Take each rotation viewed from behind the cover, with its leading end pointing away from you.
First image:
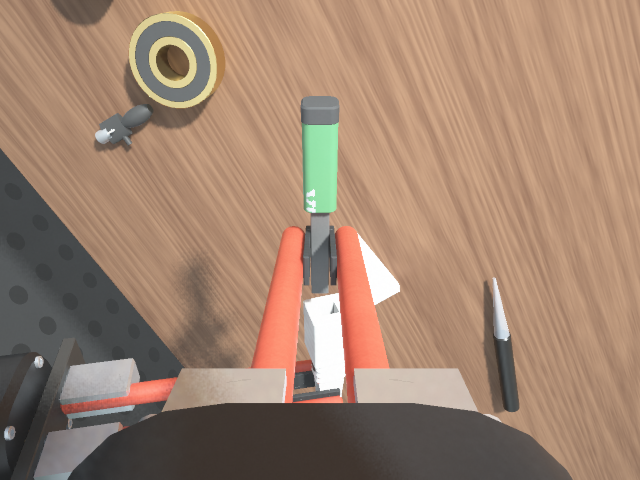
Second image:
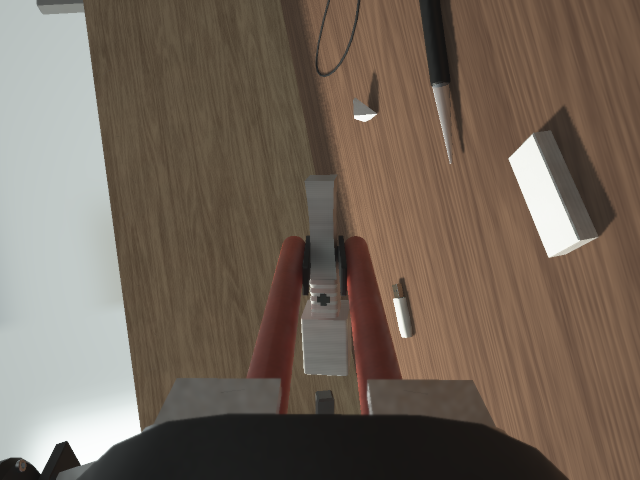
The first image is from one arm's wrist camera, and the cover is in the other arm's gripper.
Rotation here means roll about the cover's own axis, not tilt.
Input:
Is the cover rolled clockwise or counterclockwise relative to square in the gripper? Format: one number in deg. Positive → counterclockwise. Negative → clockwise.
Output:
-7

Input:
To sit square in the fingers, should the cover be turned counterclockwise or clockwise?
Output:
counterclockwise
